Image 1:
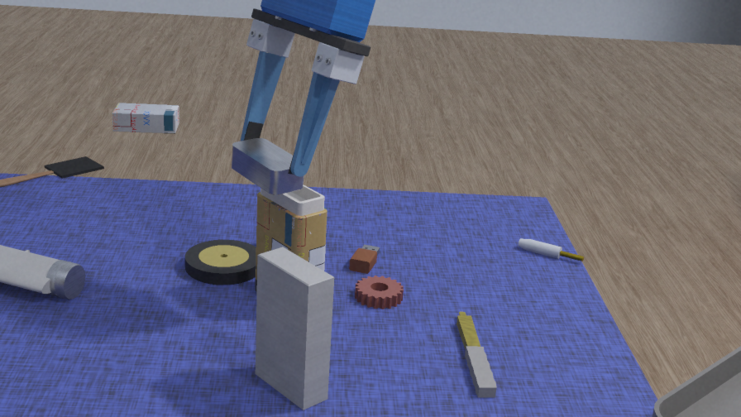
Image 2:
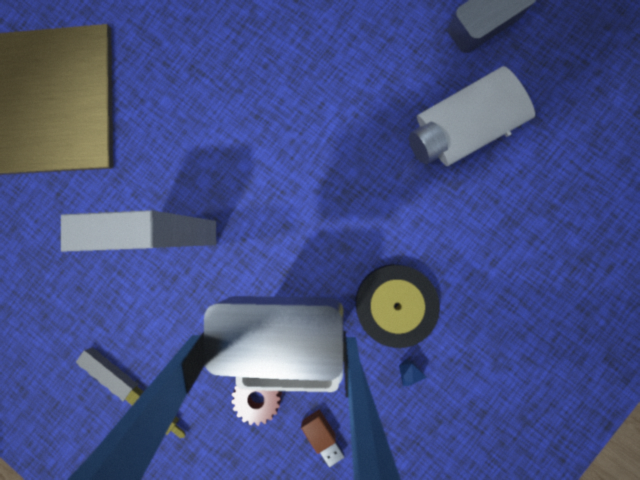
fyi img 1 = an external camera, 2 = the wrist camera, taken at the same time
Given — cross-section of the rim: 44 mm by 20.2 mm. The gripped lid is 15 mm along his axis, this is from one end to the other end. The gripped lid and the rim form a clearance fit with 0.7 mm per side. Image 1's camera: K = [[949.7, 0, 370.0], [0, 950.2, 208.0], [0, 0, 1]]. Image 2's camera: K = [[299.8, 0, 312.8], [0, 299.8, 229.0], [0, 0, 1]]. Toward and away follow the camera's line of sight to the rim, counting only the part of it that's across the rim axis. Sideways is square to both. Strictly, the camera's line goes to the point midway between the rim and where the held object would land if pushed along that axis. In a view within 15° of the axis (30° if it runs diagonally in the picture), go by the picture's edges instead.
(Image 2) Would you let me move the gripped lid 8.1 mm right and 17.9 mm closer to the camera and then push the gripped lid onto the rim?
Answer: Not yet. That move goes the wrong way. Tilt the gripped lid's tail end 3 degrees right, pivoting on its leading end. Move the gripped lid 8.1 mm right and 17.9 mm farther from the camera. Then guide it straight on.

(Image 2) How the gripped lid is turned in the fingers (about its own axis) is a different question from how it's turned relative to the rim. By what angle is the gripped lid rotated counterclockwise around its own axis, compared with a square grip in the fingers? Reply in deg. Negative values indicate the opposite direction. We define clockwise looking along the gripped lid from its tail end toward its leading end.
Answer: 0
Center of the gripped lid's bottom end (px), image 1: [266, 177]
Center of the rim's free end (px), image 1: [292, 188]
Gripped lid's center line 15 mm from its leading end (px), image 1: [268, 154]
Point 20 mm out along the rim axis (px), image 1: [293, 158]
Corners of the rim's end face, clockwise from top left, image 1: [258, 180], [284, 174], [326, 197], [300, 203]
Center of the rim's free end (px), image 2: [286, 366]
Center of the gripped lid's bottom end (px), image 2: [281, 328]
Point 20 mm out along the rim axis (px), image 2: [278, 389]
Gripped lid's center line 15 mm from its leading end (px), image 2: [271, 340]
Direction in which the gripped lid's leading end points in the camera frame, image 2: [0.12, 0.04, 0.99]
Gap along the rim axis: 11.8 mm
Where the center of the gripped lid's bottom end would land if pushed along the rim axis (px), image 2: [286, 319]
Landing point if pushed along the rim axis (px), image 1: [266, 195]
